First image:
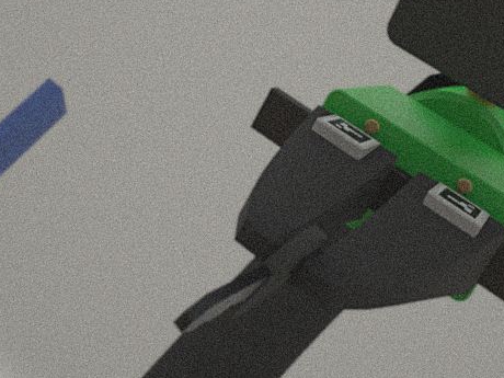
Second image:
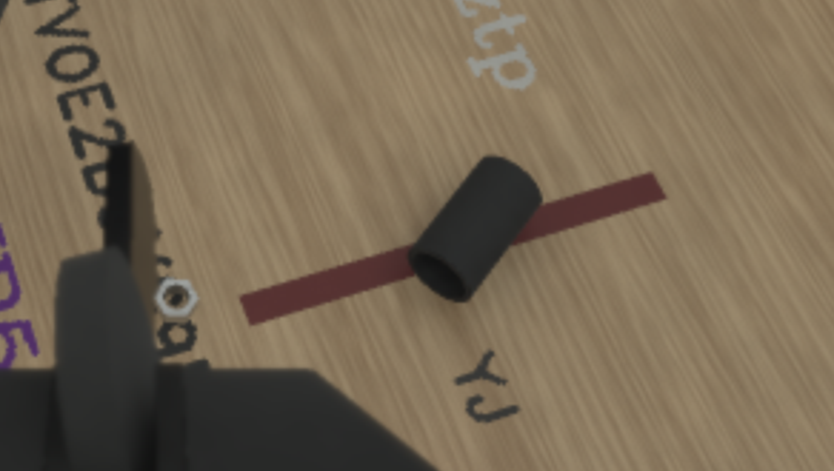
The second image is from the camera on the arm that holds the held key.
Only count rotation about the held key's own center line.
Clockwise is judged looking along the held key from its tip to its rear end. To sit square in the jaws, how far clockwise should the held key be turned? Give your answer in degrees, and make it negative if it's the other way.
-15
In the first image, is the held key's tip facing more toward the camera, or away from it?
toward
